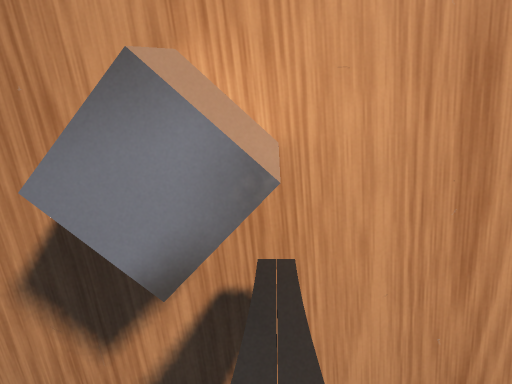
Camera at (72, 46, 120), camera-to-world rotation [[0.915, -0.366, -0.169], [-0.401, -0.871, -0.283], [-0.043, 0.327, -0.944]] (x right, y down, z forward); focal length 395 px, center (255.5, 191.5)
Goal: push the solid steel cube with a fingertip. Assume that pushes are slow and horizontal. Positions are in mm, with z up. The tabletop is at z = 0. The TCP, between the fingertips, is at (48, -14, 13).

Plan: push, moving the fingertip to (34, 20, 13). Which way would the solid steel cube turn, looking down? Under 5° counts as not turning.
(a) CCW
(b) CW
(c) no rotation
b

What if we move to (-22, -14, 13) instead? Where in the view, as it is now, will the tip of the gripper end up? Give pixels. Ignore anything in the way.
(85, 343)
